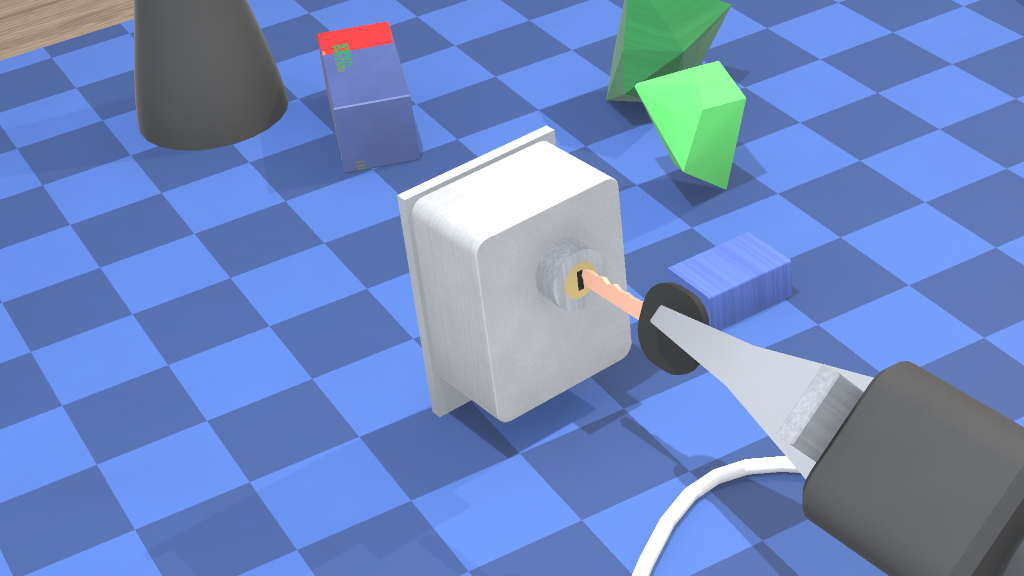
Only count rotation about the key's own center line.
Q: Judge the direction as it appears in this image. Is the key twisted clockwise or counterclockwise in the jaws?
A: counterclockwise
